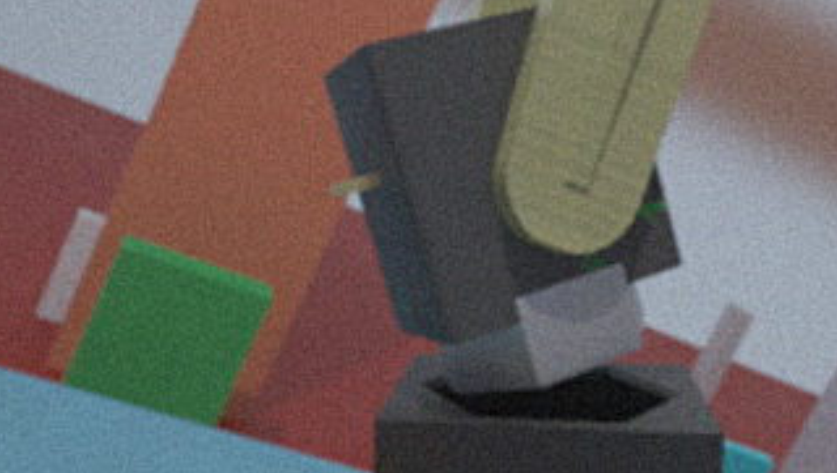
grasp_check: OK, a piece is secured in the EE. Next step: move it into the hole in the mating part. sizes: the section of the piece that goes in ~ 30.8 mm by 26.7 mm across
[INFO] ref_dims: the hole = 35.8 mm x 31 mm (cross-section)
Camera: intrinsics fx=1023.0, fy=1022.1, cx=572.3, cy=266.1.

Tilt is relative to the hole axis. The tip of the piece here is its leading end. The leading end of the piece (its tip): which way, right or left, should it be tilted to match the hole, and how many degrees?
Left, 18°
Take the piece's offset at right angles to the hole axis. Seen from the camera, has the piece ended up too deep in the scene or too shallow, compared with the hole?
Too shallow
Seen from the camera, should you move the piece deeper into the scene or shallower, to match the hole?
Deeper
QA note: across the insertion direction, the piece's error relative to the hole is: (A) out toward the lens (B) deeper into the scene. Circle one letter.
A
